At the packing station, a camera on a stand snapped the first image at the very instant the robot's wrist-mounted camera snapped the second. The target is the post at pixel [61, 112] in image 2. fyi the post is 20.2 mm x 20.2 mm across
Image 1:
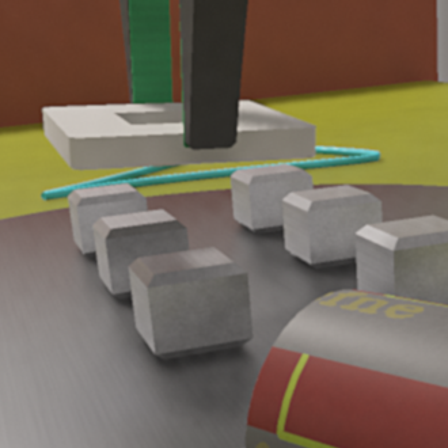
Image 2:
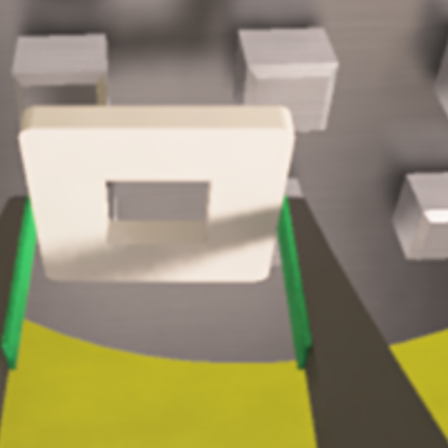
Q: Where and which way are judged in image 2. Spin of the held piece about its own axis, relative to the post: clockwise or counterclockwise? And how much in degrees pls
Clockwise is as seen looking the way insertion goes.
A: 0.0 deg
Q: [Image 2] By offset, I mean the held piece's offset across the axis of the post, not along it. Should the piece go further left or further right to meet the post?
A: left
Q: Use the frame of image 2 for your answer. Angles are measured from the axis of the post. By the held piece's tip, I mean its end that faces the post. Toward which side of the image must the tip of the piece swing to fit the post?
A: Left
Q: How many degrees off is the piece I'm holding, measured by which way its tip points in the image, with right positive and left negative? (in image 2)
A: 2.7°
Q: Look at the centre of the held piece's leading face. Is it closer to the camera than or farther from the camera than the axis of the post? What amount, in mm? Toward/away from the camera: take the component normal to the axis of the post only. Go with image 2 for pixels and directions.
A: 3.0 mm farther
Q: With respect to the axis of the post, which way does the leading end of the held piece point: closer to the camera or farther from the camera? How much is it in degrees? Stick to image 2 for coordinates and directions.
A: 3.9 deg closer
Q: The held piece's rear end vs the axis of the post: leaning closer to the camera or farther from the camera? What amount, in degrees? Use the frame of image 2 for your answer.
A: 3.9 deg farther
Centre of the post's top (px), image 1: [185, 259]
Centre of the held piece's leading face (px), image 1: [171, 145]
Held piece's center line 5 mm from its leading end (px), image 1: [171, 121]
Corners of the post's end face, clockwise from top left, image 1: [138, 257], [213, 246], [234, 262], [154, 274]
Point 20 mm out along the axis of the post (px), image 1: [174, 160]
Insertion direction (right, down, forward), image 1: [0.08, 0.93, 0.36]
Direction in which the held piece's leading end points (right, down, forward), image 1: [0.00, 0.92, 0.38]
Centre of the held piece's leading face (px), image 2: [156, 189]
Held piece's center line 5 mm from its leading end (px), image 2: [156, 209]
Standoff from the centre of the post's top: 20.4 mm
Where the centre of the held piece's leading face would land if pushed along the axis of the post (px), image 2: [152, 122]
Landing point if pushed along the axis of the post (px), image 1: [181, 239]
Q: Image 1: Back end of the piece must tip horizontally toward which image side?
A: Left
